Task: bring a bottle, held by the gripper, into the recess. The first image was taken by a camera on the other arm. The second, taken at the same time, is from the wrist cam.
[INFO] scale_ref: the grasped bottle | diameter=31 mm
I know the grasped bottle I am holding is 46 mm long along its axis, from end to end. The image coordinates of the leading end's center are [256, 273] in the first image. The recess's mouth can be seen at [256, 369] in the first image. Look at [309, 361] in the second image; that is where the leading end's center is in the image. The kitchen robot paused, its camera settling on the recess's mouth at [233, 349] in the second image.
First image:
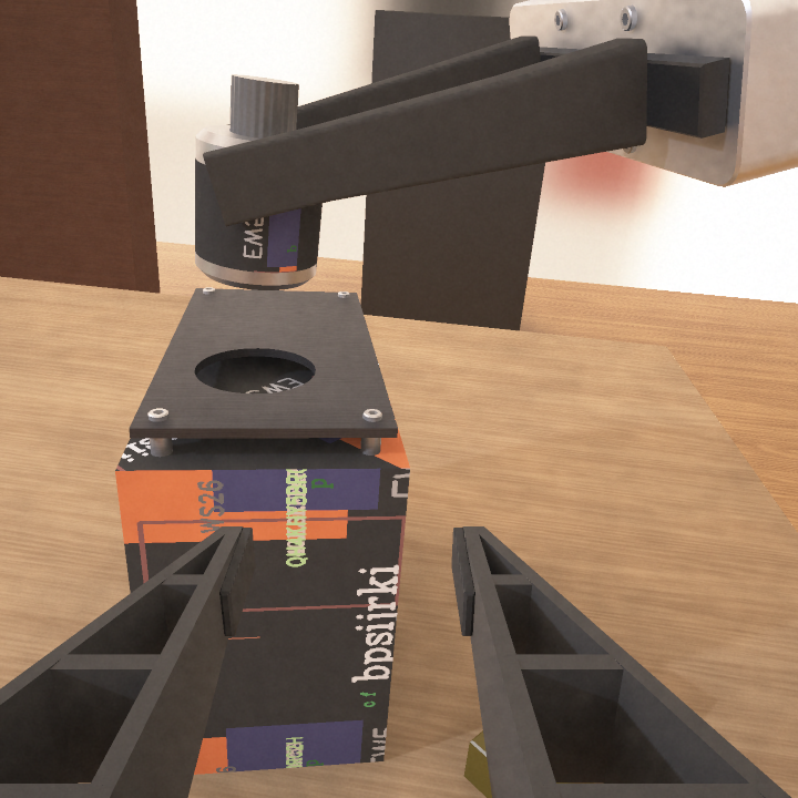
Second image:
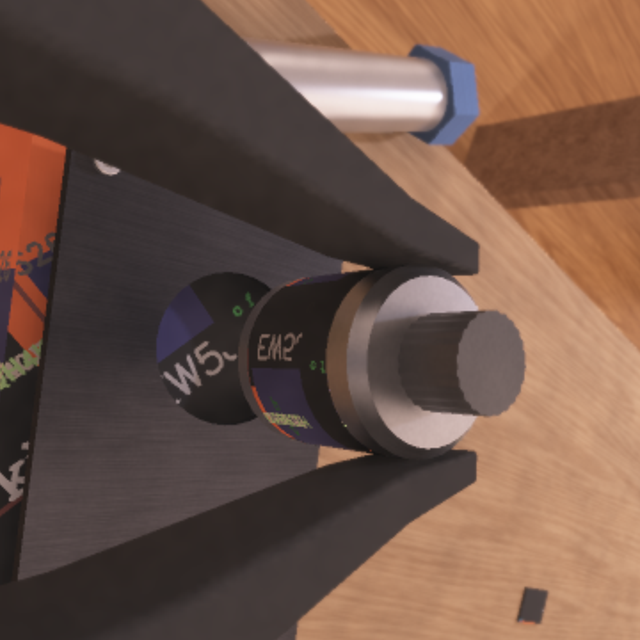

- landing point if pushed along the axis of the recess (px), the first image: [258, 368]
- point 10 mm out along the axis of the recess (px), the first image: [255, 335]
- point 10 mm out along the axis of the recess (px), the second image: [260, 352]

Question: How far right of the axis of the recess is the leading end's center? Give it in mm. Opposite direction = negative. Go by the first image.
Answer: 0.6
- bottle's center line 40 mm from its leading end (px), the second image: [462, 363]
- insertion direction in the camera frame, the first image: [-0.06, 0.90, 0.42]
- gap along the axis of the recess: 26.9 mm

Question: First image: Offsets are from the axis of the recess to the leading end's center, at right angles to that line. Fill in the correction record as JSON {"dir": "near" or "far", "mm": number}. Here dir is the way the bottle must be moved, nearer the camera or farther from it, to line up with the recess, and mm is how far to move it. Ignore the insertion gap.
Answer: {"dir": "near", "mm": 0.7}
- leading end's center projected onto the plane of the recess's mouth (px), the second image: [230, 352]

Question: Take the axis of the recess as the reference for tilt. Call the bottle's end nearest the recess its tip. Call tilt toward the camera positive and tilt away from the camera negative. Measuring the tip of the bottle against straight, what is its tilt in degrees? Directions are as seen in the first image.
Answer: -3°

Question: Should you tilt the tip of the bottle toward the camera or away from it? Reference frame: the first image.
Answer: toward
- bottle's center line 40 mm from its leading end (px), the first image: [264, 108]
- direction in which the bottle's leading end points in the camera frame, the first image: [-0.13, 0.88, 0.46]

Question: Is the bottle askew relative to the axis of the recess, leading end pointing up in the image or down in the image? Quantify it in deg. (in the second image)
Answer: down, 3 deg

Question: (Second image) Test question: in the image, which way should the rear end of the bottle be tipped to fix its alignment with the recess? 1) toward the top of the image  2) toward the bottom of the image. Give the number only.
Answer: 2
